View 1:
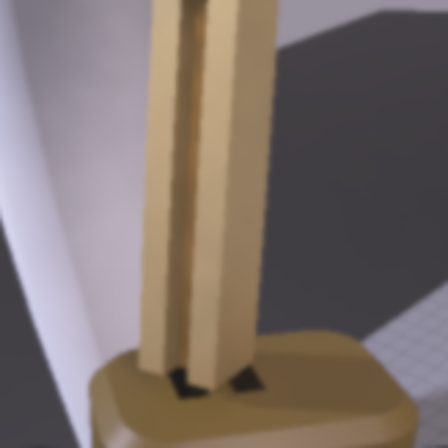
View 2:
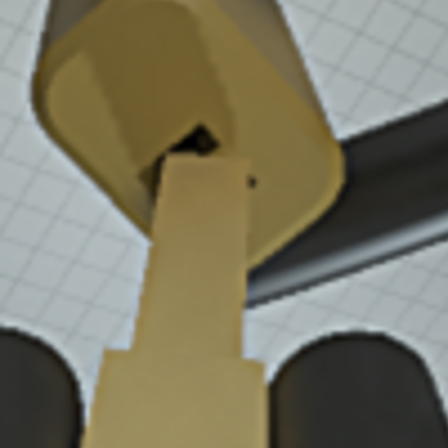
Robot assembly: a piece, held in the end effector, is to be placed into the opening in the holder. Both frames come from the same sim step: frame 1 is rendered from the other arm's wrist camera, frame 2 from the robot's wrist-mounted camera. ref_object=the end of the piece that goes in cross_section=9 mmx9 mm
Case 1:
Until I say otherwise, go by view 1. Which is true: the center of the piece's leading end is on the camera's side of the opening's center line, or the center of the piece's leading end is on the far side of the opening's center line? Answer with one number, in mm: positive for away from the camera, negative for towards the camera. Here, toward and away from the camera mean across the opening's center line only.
0
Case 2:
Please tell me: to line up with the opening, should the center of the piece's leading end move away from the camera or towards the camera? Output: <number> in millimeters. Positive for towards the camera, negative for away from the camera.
0
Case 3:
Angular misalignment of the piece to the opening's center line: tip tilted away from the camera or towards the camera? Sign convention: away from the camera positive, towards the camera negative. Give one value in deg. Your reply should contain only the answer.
-6
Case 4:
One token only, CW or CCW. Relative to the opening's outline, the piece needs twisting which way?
CCW
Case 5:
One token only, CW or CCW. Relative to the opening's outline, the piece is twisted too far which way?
CW
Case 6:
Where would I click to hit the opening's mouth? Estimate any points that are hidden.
(211, 372)
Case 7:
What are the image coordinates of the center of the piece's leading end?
(197, 364)
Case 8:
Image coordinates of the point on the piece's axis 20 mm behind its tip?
(206, 181)
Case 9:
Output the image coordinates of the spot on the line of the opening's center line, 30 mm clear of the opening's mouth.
(222, 97)
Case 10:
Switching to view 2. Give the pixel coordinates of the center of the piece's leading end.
(205, 194)
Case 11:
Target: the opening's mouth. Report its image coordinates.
(196, 179)
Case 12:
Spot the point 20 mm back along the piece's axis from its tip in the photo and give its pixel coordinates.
(196, 280)
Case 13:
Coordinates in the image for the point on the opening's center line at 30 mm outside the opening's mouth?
(212, 307)
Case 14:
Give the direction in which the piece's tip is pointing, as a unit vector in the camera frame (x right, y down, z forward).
[0.06, -0.27, 0.96]
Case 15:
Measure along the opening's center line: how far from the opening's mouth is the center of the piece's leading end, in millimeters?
1 mm
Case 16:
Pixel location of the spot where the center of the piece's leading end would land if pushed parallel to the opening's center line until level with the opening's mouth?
(204, 190)
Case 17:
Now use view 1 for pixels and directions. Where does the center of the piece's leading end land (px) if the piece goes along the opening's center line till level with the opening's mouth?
(196, 373)
